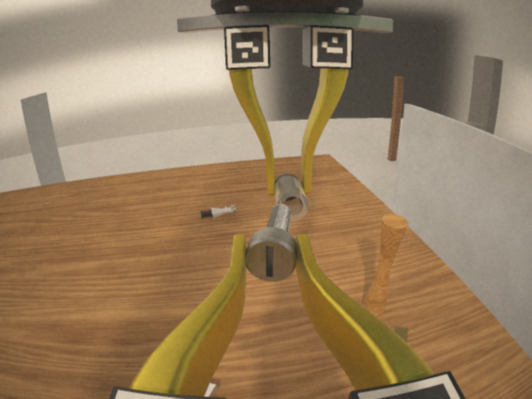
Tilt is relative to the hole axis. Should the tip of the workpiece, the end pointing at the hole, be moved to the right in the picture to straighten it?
No
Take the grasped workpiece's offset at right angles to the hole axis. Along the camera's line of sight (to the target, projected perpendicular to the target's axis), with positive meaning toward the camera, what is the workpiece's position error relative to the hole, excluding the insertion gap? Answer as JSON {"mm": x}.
{"mm": 1.6}
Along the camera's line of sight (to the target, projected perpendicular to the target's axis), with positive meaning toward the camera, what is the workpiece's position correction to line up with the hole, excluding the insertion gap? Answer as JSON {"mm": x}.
{"mm": -1.6}
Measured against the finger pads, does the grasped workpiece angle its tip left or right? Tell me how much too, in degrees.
Right, 10 degrees
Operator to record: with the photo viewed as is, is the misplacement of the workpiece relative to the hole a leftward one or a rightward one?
Leftward
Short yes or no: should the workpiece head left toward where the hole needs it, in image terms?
No
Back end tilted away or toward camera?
toward
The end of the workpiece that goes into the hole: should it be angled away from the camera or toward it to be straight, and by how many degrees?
Toward the camera, 3°
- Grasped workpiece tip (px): (281, 212)
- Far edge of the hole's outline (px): (294, 215)
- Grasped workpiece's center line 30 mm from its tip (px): (272, 252)
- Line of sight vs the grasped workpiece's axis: 24 degrees
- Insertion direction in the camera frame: [-0.03, -0.37, 0.93]
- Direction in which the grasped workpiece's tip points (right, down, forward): [0.14, -0.36, 0.92]
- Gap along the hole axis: 7.2 mm
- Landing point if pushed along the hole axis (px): (280, 205)
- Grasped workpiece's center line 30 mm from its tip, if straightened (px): (289, 253)
